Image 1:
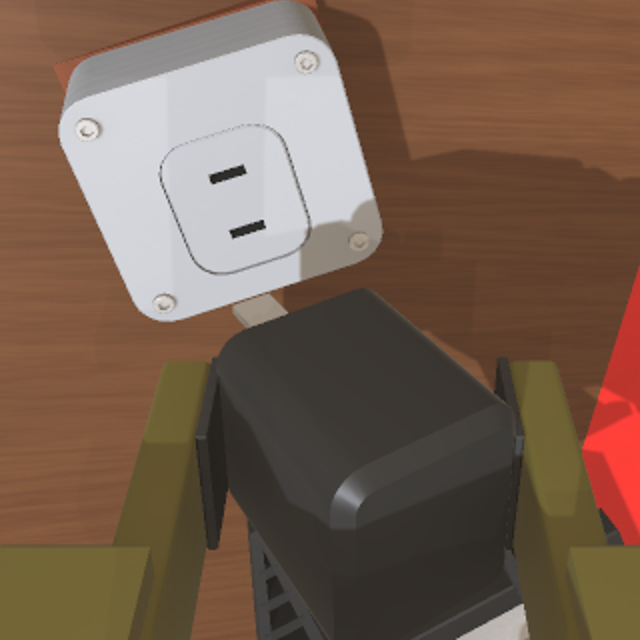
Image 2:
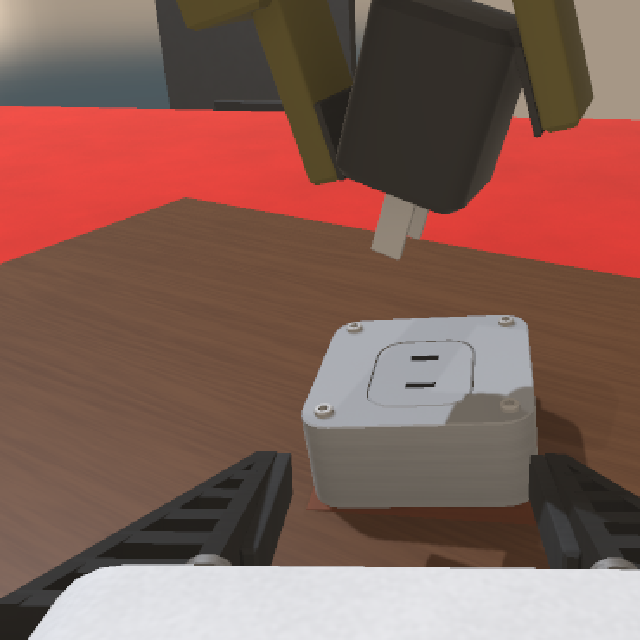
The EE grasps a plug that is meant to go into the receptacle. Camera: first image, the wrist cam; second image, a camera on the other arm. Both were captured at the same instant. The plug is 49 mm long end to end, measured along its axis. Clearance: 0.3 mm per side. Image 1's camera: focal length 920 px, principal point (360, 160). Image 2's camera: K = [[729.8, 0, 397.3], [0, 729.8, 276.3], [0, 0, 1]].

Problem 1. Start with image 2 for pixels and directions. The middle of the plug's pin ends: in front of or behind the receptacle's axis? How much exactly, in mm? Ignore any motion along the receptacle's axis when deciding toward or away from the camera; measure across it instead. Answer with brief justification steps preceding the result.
Image 2: tip at (396, 244), receptacle at (422, 371)
Image 1: tip at (252, 335), receptacle at (237, 202)
Let g be the gap along the axis, d the offset away from image 2's camera, and s the offset to the right in image 2
s ≈ -2.6 mm
In image 2 it looks 27.2 mm out along the axis: 0.87 g + 0.5 d = 27.2
In image 1 it looks 21.5 mm out along the axis: 0.49 g - 0.83 d - 0.27 s = 21.5
Solving: g = 34.1 mm, d = -4.9 mm
So: In front, 4.9 mm
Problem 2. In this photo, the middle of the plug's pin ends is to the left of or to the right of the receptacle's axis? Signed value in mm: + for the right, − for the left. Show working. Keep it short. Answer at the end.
Tip at (396, 244), receptacle at (422, 371)
Gap along the axis ≈ 34.2 mm
Pushed straight in, it lands at (412, 383)
Its miss has a component of 11.2 px to the left
Scale that way ≈ 4.28 px/mm
Offset = 11.2 / 4.28 = 2.6 mm
So: -2.6
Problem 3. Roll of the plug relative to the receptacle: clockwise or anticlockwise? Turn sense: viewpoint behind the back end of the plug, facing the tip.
Clockwise
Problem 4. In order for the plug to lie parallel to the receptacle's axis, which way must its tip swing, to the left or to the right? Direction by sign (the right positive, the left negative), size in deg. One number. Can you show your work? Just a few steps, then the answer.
Tip at (396, 244)
30 mm back along its center line: (434, 109)
If it were straight, that would be at (380, 102)
The difference has a component of 53.1 px to the right
At about 5.11 px/mm, that's 53.1 / 5.11 = 10.4 mm
Its back end leans asin(10.4 / 30) = 20° that way, so its tip points to the left
So: 20
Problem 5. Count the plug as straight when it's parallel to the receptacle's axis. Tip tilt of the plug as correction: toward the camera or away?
As correction, the tip should be tilted 7° toward the camera.
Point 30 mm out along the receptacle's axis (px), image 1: (251, 291)
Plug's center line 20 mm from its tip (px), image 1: (314, 404)
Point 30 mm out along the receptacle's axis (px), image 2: (409, 253)
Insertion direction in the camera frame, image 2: [0.11, 0.92, 0.38]
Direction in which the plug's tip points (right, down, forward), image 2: [-0.25, 0.85, 0.46]
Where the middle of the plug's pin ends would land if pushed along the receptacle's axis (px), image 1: (236, 227)
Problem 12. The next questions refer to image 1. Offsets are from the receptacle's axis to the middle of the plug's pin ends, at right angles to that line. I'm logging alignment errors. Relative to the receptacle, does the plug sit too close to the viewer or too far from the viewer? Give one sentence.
It sits too far from the viewer.
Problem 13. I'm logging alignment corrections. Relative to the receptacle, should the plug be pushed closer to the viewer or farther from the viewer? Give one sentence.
It should be pushed closer to the viewer.
